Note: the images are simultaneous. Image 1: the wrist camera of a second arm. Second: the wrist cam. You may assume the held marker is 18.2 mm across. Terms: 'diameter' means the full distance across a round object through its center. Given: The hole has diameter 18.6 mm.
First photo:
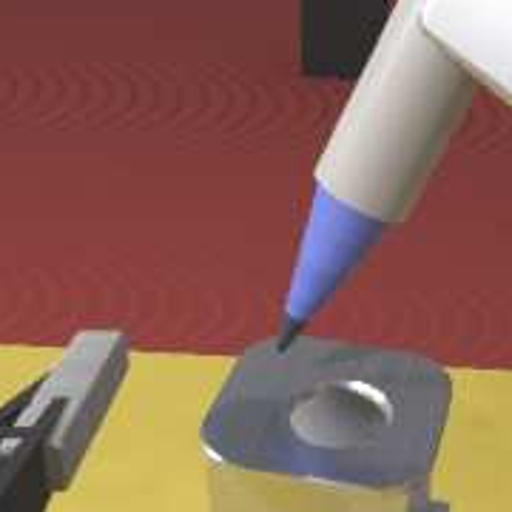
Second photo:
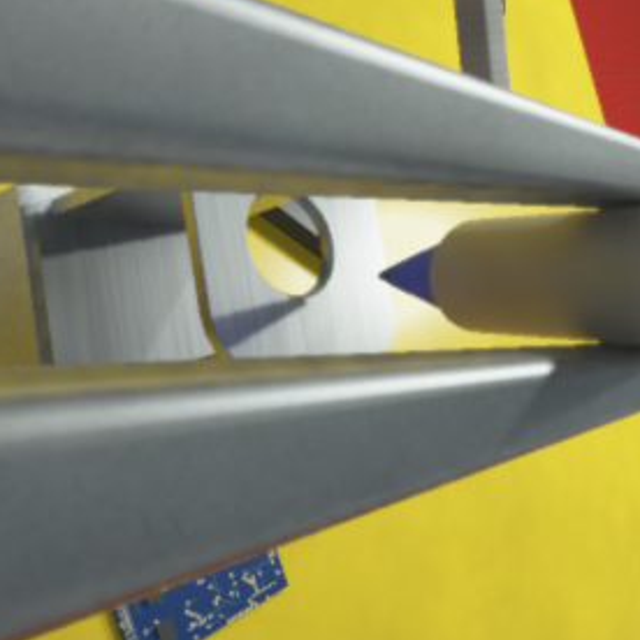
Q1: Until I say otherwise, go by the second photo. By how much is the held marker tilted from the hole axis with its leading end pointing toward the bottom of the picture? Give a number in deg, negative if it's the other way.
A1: -7
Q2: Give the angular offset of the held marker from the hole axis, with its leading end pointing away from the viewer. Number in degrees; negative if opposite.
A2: 26
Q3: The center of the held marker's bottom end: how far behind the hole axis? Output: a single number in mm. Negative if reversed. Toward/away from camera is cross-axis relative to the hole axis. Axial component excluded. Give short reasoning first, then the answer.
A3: The second photo: leading end at (381, 275), hole at (292, 241)
The first photo: leading end at (279, 349), hole at (338, 412)
Let g be the gap along the axis, d the offset away from the second photo's camera, and s the offset downward in the second photo
s ≈ 10.7 mm
In the second photo it looks 12.5 mm out along the axis: 0.73 g + 0.69 d - 0.02 s = 12.5
In the first photo it looks -11.5 mm across the axis (right is positive): -1.0 d = -11.5
Solving: g = 6.5 mm, d = 11.5 mm
So: 11.5
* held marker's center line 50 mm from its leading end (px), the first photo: (399, 119)
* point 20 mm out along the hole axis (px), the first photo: (339, 325)
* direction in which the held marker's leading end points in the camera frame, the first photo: [-0.47, 0.77, 0.43]
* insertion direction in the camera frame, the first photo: [-0.06, 0.78, 0.62]
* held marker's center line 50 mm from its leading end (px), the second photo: (533, 275)
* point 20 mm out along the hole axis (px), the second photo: (377, 212)
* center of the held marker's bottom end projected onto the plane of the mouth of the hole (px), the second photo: (353, 284)
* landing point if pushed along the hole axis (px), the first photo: (280, 378)
